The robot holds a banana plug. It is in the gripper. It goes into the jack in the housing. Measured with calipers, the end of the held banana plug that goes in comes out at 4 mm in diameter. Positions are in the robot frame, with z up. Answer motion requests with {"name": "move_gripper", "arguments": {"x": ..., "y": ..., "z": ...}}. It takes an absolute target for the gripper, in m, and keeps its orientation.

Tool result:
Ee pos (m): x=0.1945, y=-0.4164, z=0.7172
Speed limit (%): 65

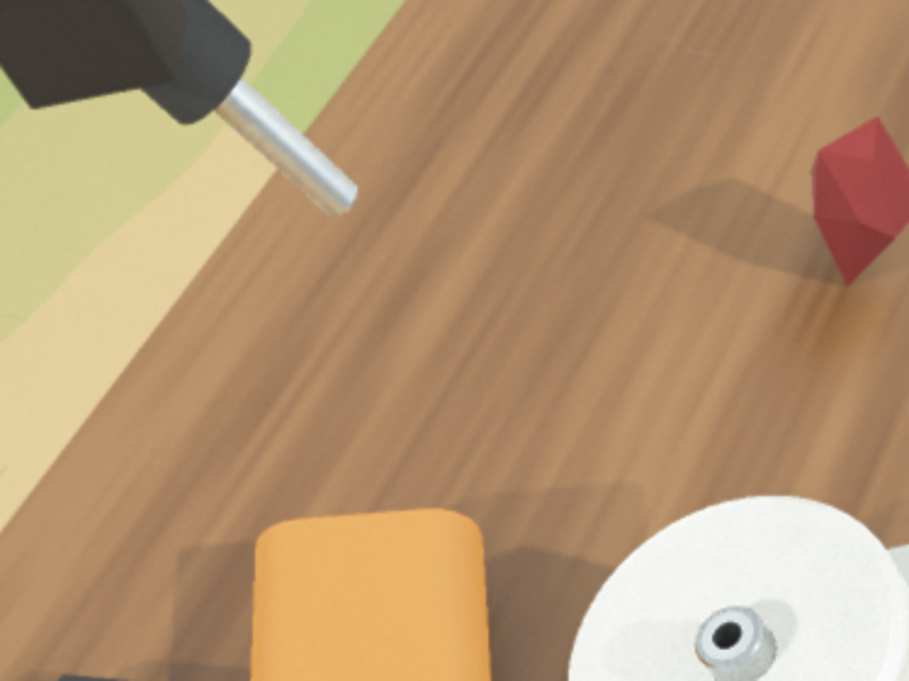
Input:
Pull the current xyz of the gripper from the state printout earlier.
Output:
x=0.1945, y=-0.4164, z=0.7172
